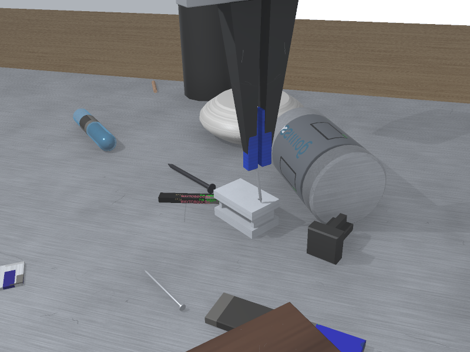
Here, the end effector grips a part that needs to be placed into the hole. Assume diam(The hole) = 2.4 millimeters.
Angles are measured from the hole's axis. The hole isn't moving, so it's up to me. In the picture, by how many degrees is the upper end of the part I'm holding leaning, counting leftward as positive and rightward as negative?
6°
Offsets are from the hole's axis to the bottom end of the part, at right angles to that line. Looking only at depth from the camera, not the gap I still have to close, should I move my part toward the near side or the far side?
Toward the far side.
